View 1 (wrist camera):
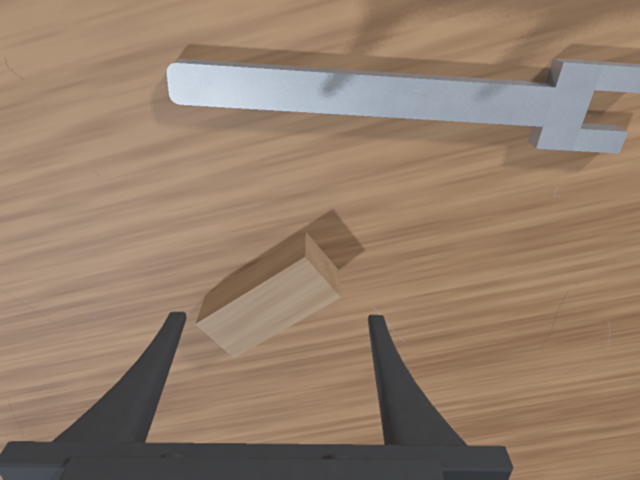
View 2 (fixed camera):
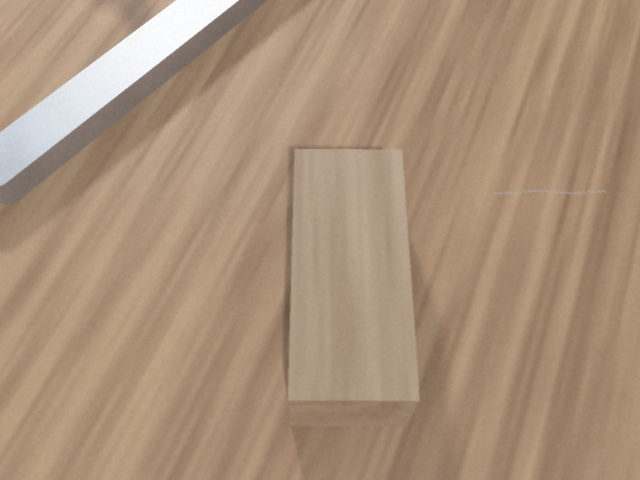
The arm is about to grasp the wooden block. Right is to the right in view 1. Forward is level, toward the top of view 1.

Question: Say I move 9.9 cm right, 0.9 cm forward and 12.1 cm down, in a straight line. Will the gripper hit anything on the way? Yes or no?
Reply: Yes
